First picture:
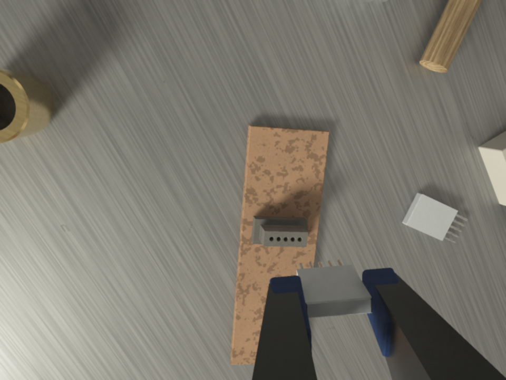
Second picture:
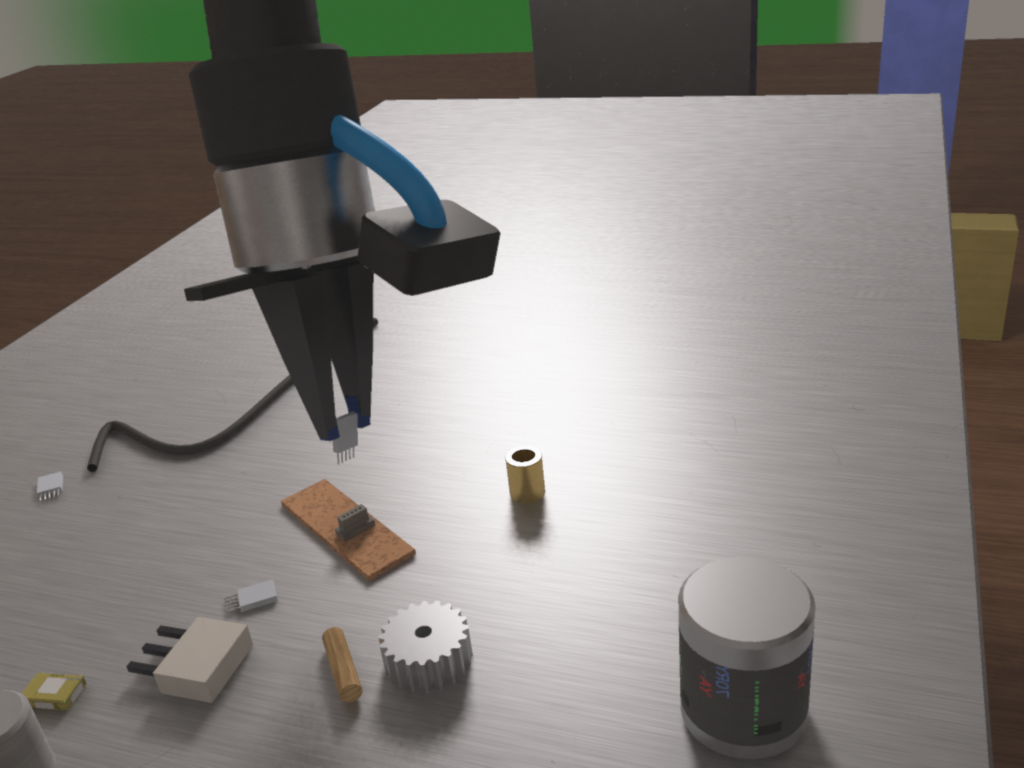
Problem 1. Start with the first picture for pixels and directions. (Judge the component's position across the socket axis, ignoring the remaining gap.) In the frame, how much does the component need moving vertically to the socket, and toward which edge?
5.5 mm, toward the bottom edge
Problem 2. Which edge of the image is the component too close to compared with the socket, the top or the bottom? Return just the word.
top
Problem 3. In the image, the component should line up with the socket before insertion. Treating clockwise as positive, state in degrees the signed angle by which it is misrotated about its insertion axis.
-10°
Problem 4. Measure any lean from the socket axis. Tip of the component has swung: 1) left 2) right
2
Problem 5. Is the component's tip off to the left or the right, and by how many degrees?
The right, 10°
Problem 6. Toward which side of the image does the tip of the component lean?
Right
